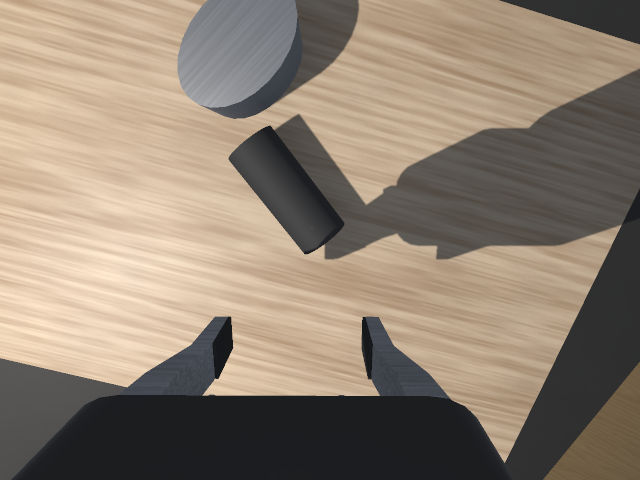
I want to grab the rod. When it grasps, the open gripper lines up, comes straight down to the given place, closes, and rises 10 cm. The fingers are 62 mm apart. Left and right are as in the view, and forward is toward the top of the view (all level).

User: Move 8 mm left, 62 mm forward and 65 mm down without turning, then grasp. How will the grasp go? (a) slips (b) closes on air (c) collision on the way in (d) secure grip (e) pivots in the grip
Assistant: d

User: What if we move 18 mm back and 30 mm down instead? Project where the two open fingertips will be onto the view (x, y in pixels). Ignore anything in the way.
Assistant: (247, 334) and (354, 335)

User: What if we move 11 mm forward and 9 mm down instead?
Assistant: (235, 302) and (360, 302)

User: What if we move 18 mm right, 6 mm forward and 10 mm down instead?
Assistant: (272, 311) and (395, 312)

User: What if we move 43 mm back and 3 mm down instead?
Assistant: (239, 405) and (358, 405)
